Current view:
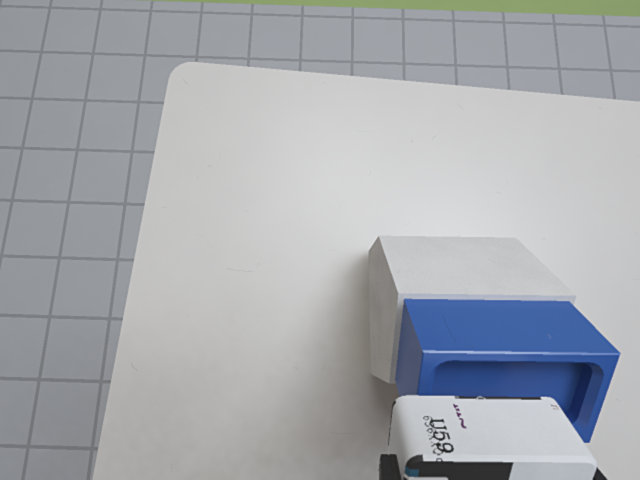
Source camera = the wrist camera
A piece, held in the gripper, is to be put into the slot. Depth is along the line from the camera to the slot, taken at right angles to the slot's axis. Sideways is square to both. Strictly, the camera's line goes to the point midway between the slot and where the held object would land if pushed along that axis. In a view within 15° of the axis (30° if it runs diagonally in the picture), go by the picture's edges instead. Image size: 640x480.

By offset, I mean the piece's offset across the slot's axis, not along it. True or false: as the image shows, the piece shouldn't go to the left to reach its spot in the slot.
True
